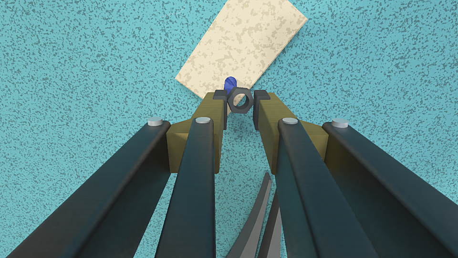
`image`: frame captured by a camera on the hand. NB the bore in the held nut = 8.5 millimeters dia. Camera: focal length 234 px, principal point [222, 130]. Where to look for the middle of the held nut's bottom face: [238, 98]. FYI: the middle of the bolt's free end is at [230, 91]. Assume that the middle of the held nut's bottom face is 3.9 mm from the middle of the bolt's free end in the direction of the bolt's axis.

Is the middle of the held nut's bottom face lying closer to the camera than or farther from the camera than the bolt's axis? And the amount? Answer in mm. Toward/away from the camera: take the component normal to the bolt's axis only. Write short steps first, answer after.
Leading end at [238, 98], bolt at [230, 91]
Gap along the axis ≈ 3.9 mm
Pushed straight on, it lands at [238, 96]
Its miss has a component of 5.1 px farther from the camera
Scale that way ≈ 1.74 px/mm
Offset = 5.1 / 1.74 = 2.9 mm
=> 2.9 mm farther
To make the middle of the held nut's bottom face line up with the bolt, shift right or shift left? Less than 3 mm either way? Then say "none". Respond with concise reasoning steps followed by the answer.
Leading end at [238, 98], bolt at [230, 91]
Gap along the axis ≈ 3.9 mm
Pushed straight on, it lands at [238, 96]
Its miss has a component of 7.9 px right
Scale that way ≈ 1.78 px/mm
Offset = 7.9 / 1.78 = 4.4 mm
=> left
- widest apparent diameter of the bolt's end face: 14 px
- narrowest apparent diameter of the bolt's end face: 13 px
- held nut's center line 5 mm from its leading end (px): [240, 100]
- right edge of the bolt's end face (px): [237, 91]
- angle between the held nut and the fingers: 11°
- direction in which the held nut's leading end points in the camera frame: [-0.16, -0.35, 0.92]
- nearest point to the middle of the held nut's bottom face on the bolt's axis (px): [230, 93]
